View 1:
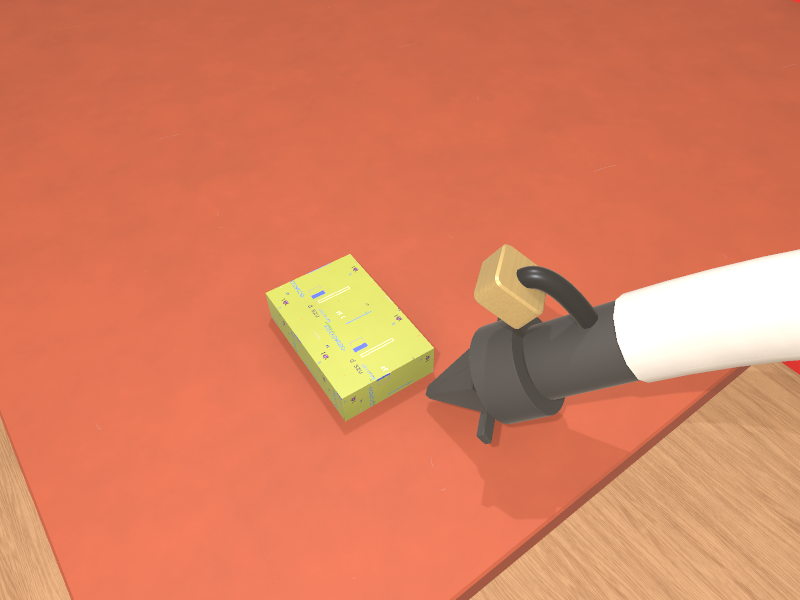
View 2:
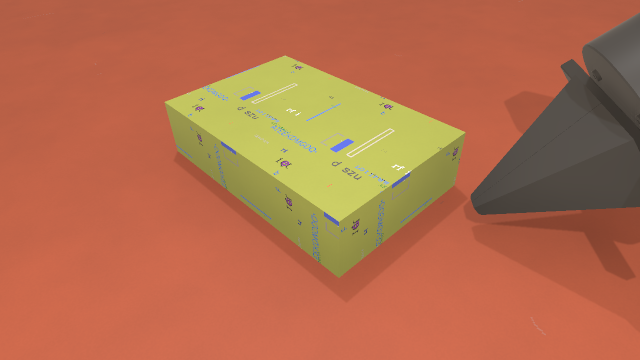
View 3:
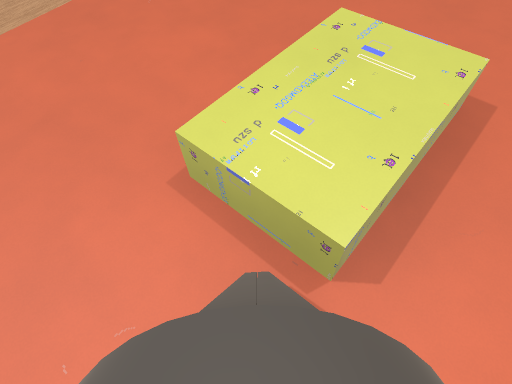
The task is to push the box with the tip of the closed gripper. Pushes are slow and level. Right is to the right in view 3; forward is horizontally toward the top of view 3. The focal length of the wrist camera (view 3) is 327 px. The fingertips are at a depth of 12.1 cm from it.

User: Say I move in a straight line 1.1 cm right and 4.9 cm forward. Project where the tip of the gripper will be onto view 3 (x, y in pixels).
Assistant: (281, 172)

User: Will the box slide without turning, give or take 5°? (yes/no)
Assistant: no

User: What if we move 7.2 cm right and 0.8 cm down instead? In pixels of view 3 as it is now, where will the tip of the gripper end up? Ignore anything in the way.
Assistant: (446, 281)
